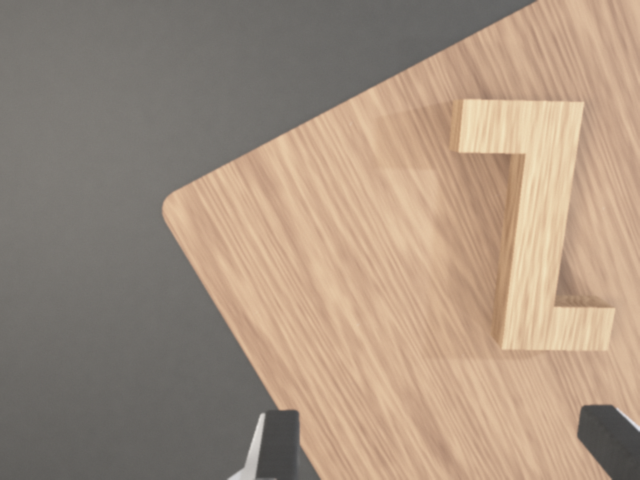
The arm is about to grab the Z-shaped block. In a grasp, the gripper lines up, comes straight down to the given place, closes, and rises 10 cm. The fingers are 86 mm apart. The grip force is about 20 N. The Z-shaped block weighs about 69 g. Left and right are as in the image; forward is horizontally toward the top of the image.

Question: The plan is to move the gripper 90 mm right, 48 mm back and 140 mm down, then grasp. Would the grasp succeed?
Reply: No.
